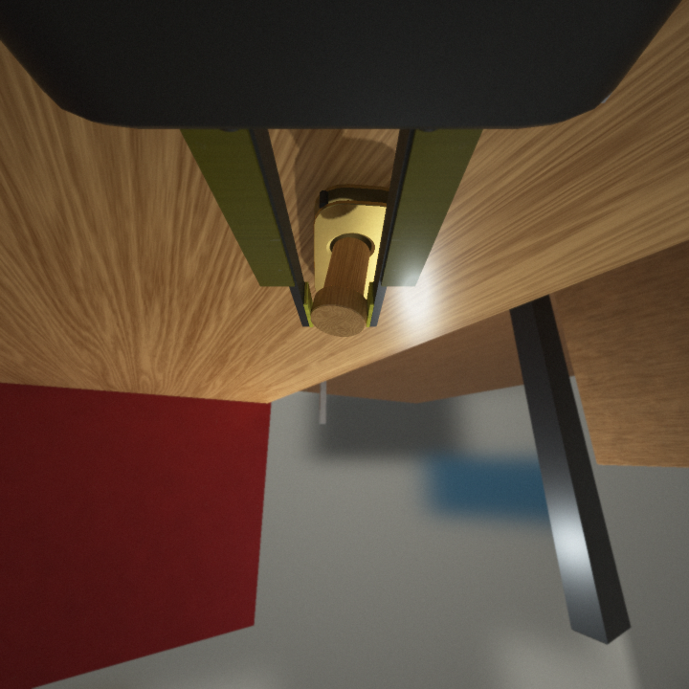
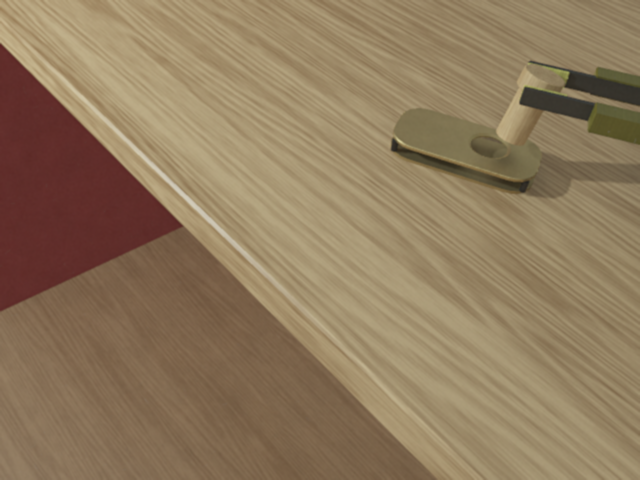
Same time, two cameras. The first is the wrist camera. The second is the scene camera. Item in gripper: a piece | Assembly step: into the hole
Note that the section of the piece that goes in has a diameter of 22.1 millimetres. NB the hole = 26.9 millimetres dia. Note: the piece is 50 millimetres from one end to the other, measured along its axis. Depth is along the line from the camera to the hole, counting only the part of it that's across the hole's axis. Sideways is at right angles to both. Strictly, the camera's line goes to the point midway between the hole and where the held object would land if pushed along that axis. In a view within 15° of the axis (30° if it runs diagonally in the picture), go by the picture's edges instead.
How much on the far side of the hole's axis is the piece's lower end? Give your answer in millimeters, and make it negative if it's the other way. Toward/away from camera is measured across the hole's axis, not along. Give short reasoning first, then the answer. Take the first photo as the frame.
The first photo: tip at (351, 252), hole at (350, 249)
The second photo: tip at (510, 136), hole at (489, 145)
Let g be the gap along the axis, d the offset away from the first photo's camera, and s the offset to the right in the first photo
s ≈ 0.3 mm
In the first photo it looks 1.9 mm out along the axis: 0.8 g + 0.59 d = 1.9
In the second photo it looks 12.2 mm across the axis (right is positive): -1.0 d + 0.08 s = 12.2
Solving: g = 11.4 mm, d = -12.2 mm
Answer: -12.2
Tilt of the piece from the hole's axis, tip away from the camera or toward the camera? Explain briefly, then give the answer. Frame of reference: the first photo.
If it were straight, the piece would be seen about 54° from end-on
It's seen about 44° from end-on
Its tail end leans 54 - 44 = 10° toward the camera, so its tip points away from the camera
Answer: away
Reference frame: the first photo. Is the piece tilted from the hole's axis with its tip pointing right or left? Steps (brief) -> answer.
Tip at (351, 252)
30 mm back along its center line: (343, 292)
If it were straight, that would be at (351, 298)
The difference has a component of 8.2 px left
At about 1.83 px/mm, that's 8.2 / 1.83 = 4.5 mm
Its tail end leans asin(4.5 / 30) = 9° that way, so its tip points right
Answer: right
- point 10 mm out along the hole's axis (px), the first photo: (350, 262)
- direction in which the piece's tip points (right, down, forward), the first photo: [0.15, -0.86, 0.48]
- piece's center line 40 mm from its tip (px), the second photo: (538, 87)
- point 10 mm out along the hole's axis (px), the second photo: (493, 134)
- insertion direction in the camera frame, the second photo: [-0.09, 0.72, 0.69]
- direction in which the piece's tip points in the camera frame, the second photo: [-0.30, 0.75, 0.59]
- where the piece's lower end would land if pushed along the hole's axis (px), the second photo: (506, 149)
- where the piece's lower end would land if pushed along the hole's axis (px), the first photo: (351, 236)
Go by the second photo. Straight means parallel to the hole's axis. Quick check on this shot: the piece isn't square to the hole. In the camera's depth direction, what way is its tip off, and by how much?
Toward the camera, 10°
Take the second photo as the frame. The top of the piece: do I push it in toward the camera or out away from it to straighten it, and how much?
In toward the camera, 10 degrees
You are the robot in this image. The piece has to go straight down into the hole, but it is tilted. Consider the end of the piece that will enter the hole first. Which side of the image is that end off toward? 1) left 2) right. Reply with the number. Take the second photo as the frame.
1
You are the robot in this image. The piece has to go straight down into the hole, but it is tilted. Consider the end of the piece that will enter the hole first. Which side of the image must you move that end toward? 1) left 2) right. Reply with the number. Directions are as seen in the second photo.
2
